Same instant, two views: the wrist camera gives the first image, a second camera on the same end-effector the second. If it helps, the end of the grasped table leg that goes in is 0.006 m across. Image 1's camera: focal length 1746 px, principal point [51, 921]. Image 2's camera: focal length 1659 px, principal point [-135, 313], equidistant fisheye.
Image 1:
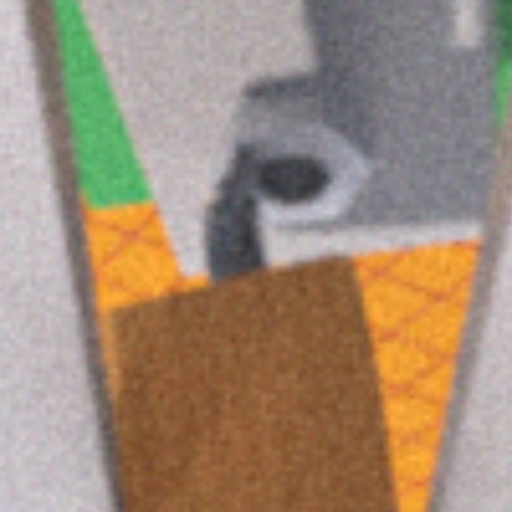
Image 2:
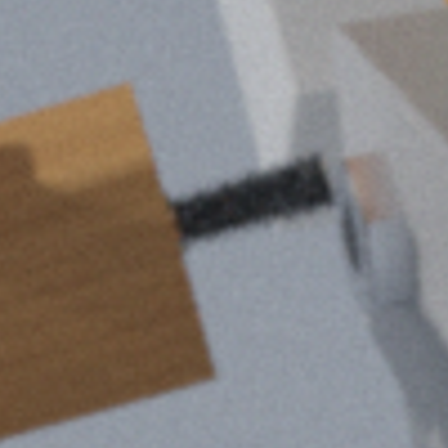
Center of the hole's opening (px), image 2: [350, 238]
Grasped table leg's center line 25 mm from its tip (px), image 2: [68, 255]
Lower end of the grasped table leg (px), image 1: [229, 205]
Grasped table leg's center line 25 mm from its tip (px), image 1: [258, 443]
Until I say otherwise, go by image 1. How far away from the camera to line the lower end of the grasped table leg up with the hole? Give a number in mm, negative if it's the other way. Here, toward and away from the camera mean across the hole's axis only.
-2
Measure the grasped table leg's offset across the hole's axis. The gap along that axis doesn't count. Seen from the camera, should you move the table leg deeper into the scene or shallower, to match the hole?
Shallower
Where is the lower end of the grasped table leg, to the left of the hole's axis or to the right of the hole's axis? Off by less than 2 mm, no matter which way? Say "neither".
Left
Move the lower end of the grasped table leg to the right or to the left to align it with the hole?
Right
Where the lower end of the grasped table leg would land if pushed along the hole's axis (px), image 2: [341, 175]
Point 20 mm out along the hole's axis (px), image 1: [286, 373]
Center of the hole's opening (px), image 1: [290, 181]
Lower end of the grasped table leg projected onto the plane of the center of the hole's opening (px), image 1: [230, 195]
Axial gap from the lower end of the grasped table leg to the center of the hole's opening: 1 mm
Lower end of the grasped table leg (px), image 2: [330, 177]
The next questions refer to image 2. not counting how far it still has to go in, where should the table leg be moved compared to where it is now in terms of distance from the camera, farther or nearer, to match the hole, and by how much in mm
farther, 2 mm
